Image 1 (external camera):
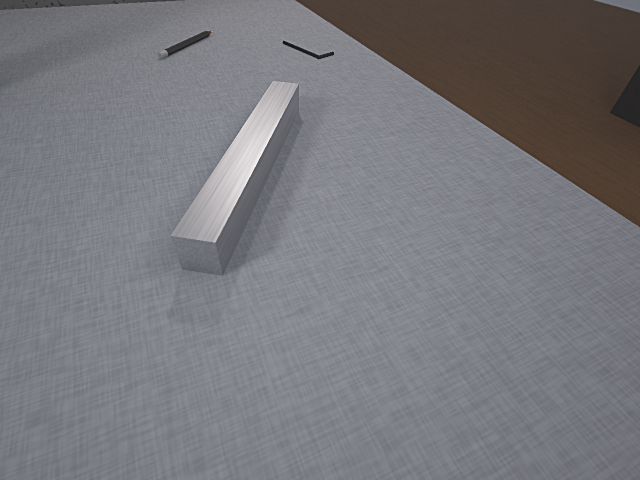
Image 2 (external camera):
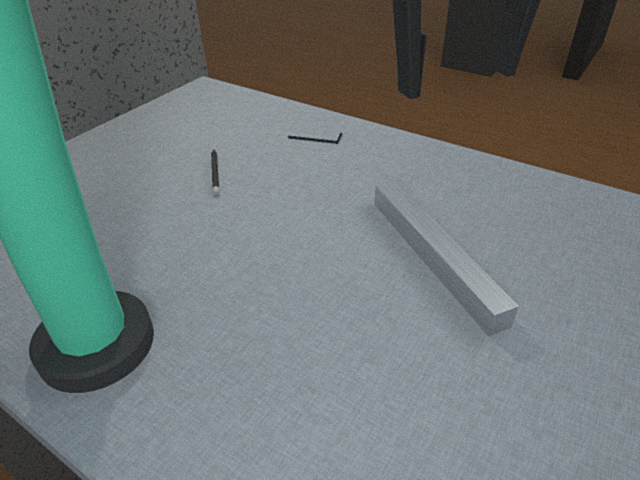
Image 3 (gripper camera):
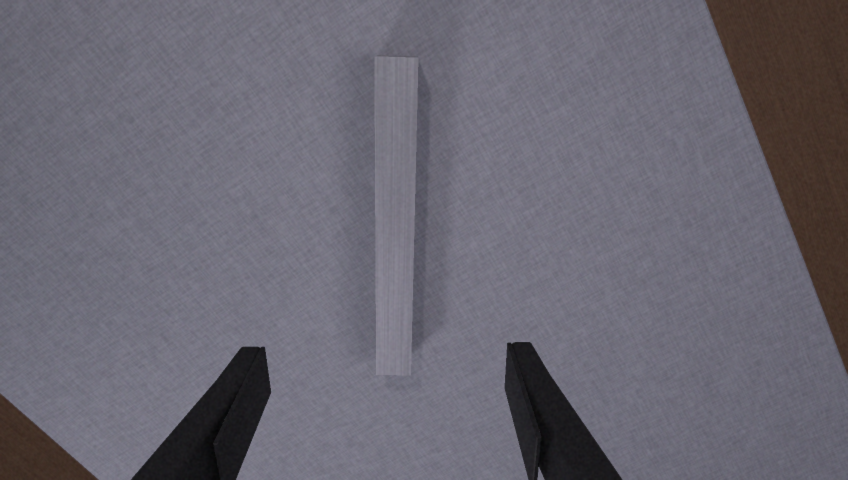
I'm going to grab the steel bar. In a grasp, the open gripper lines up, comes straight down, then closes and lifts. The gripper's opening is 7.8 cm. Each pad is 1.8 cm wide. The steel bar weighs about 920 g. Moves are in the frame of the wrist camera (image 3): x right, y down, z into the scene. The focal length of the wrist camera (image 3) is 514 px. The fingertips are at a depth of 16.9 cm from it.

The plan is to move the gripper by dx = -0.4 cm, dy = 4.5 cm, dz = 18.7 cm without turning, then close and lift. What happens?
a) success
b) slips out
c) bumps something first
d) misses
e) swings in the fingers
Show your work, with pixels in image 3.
Open fingertips: (344, 365) and (456, 363)
Their height above the table: 1.1 cm
Way in: clear.
The fingers overlap it by 1.5 cm from their tips.
Width at the pads: 2.2 cm
Once gripped, the pads press on it head-on.
Weight: about 920 g
Center of mass: (395, 227), 9.8 cm horizontally from the middle of where it's gripped
That's more twist than the pads can resist.
Answer: e

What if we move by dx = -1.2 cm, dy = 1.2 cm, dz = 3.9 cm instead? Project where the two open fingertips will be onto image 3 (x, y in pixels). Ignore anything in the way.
(269, 373) and (462, 370)

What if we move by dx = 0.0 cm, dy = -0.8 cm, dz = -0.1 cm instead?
(267, 344) and (505, 340)
